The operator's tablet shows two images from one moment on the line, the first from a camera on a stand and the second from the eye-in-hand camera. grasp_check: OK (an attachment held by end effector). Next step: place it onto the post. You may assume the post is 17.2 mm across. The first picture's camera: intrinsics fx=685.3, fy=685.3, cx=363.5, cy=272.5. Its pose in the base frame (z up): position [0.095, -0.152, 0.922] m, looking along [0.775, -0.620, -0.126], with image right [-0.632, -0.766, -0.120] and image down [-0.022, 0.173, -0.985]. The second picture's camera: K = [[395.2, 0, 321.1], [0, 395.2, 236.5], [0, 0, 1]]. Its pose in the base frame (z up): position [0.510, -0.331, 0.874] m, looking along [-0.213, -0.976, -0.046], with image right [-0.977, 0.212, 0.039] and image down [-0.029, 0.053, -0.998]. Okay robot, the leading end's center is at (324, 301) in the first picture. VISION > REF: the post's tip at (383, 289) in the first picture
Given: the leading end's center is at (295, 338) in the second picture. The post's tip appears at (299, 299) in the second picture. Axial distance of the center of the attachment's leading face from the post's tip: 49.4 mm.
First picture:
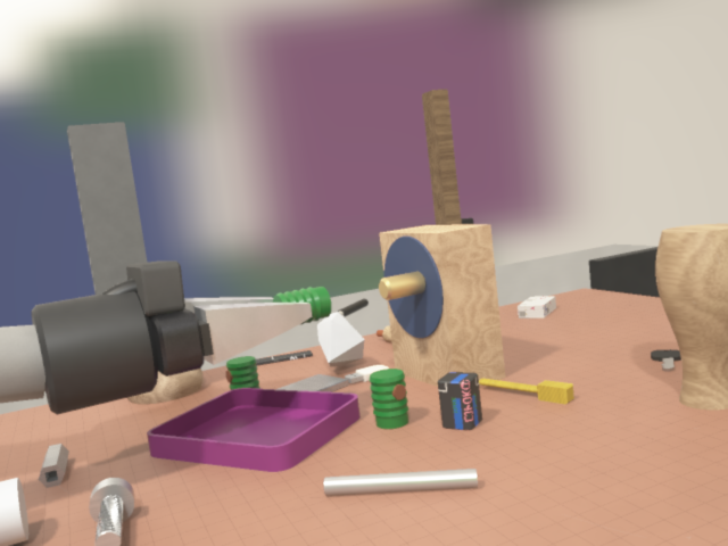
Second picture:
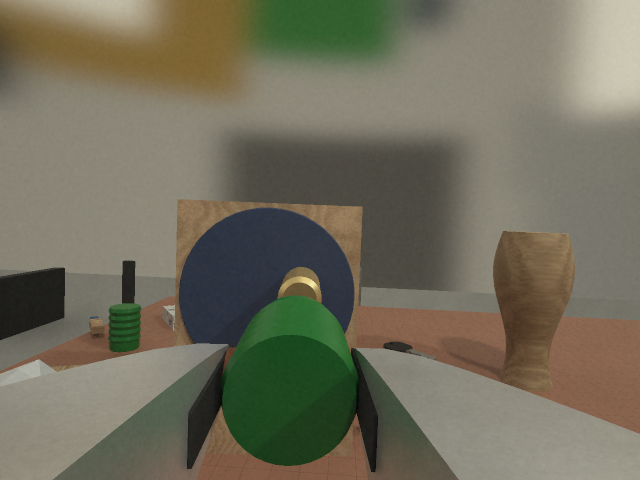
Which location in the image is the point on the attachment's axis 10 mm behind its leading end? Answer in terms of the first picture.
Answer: (312, 304)
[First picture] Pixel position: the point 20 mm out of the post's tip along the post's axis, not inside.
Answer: (360, 294)
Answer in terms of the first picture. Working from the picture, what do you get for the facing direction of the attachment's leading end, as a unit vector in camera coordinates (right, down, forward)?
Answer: [0.86, -0.17, 0.48]
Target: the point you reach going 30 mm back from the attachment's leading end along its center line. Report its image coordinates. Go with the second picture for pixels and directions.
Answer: (291, 387)
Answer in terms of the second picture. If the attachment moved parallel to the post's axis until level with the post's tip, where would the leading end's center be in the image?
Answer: (299, 299)
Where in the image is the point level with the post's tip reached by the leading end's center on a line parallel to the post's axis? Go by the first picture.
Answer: (383, 289)
